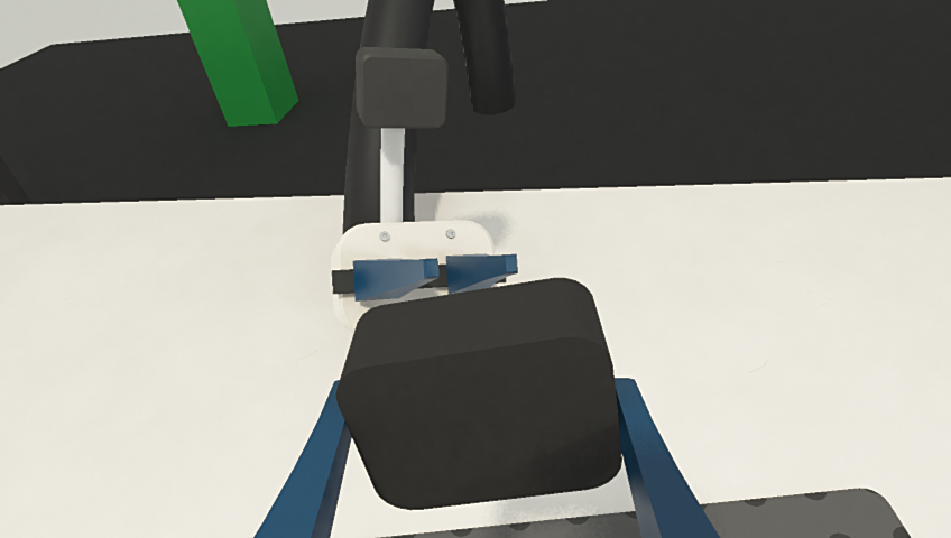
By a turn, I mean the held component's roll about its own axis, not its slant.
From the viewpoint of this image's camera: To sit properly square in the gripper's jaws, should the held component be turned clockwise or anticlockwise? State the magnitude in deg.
10.3 degrees clockwise
